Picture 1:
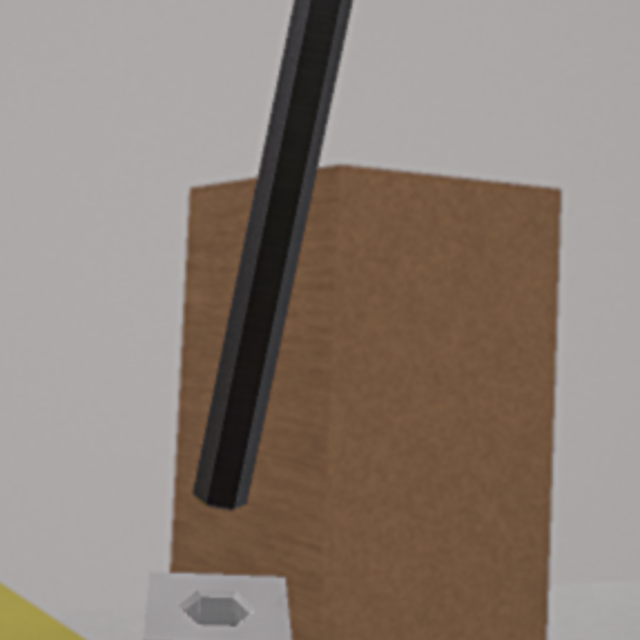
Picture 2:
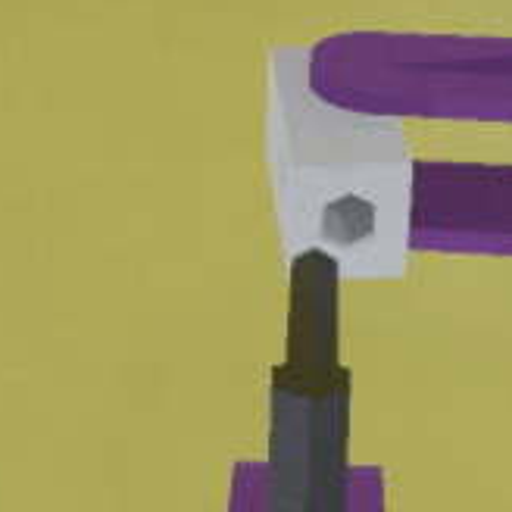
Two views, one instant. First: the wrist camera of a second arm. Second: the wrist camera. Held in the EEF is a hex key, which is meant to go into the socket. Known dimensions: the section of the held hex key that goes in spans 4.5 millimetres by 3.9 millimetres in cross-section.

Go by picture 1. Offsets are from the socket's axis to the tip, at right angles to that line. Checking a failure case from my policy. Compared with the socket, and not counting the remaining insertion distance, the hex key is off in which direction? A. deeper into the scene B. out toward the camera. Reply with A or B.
A

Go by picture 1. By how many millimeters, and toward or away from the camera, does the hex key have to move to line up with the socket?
4 mm toward the camera.

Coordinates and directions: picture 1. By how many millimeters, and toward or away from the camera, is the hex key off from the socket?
4 mm away from the camera.

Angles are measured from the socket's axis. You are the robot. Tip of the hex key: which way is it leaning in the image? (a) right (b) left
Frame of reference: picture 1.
b

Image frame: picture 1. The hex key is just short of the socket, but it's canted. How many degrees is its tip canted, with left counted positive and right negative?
+8.6°

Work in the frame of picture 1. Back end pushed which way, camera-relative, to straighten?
Toward the camera.

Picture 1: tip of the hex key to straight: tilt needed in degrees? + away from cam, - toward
+7.7°
